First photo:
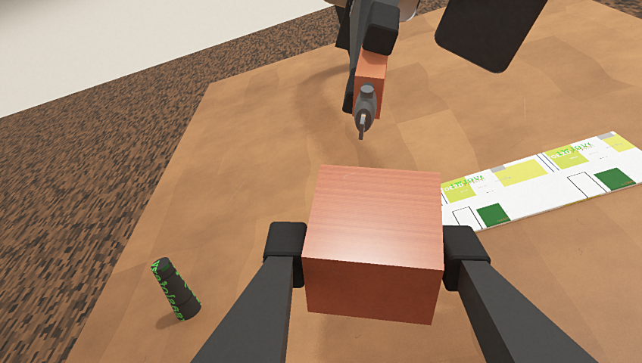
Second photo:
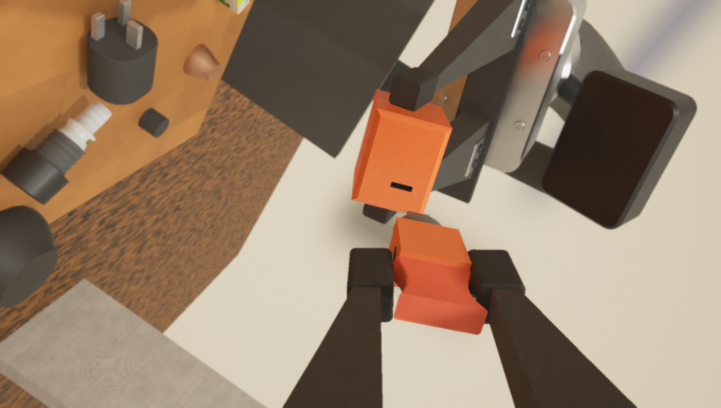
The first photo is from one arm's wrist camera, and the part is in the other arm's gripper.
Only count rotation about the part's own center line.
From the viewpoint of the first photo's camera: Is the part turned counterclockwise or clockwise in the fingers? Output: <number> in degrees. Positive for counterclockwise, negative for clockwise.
11.7
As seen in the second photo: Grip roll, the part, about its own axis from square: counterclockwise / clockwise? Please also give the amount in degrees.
Clockwise, 11.7°
